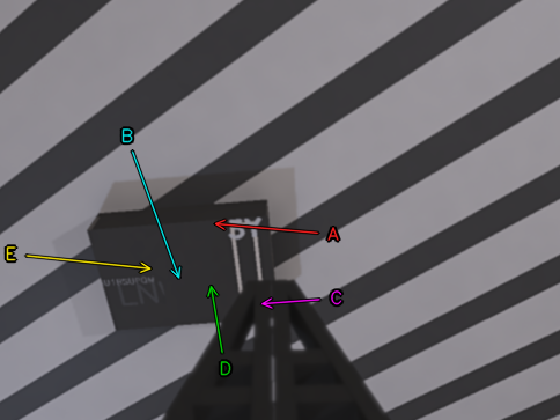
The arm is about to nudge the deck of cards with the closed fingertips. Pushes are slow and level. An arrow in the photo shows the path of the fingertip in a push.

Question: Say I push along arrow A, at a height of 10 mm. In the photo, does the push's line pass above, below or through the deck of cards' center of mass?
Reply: Above it

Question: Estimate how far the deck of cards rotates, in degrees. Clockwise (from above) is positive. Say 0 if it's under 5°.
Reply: -22
